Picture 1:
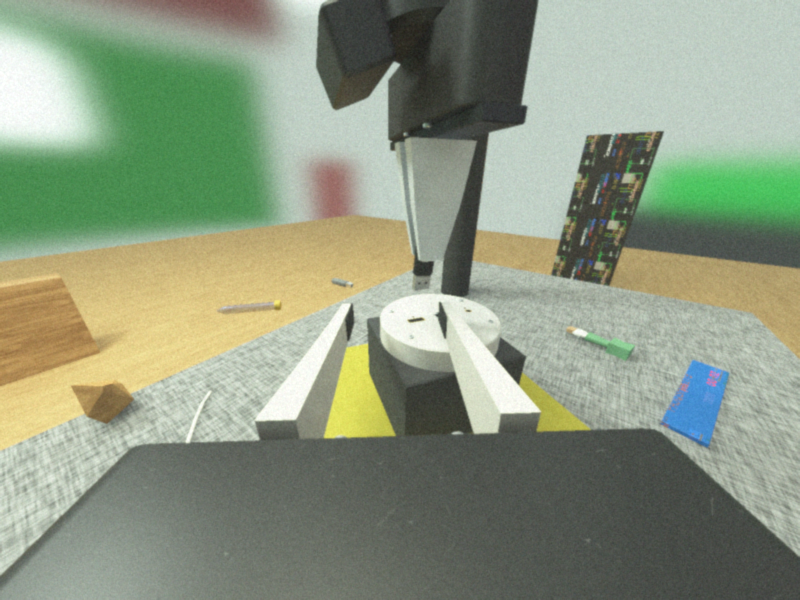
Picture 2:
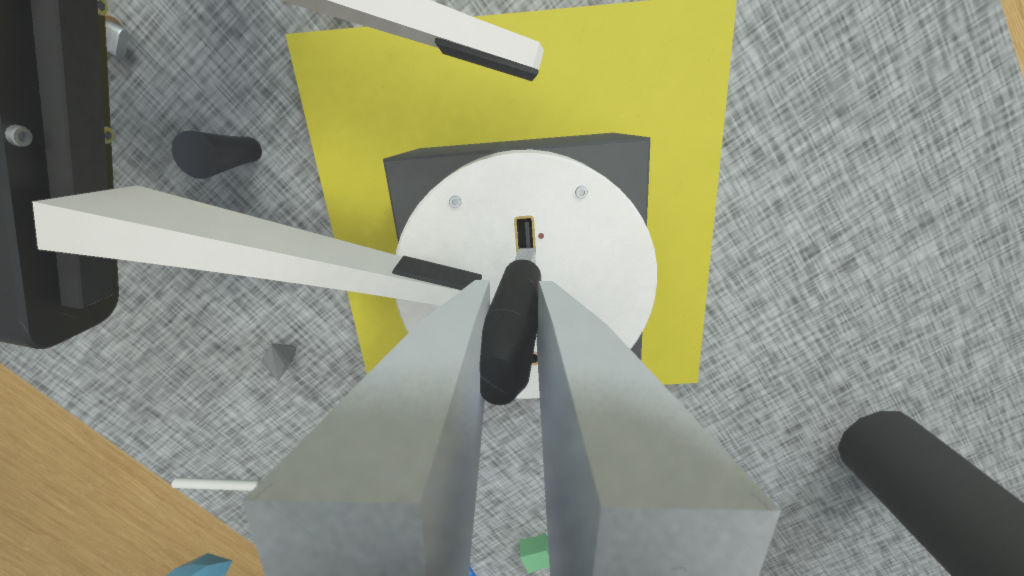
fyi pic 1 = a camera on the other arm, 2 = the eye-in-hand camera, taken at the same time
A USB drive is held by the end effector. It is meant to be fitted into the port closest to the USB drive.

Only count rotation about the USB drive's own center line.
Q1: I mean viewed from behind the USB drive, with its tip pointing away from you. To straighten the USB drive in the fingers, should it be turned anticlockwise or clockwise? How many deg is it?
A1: 5.5° clockwise
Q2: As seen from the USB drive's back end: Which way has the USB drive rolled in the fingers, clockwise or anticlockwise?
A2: anticlockwise
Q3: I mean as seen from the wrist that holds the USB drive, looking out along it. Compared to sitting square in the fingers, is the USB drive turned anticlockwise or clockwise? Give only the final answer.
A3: anticlockwise
